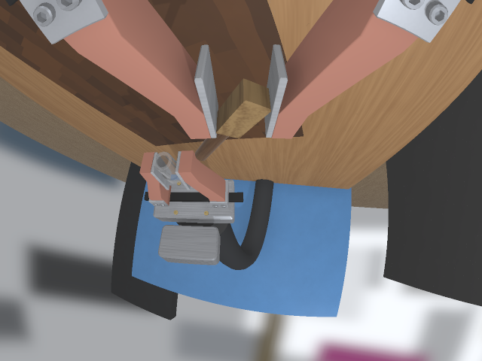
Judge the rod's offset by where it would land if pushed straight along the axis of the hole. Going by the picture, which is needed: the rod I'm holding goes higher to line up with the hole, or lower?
higher

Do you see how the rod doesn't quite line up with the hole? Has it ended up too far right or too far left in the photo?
It's ended up too far right.

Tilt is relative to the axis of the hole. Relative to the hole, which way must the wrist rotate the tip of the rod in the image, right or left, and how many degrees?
Right, 29 degrees

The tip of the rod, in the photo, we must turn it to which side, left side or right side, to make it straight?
right

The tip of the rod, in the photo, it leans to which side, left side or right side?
left
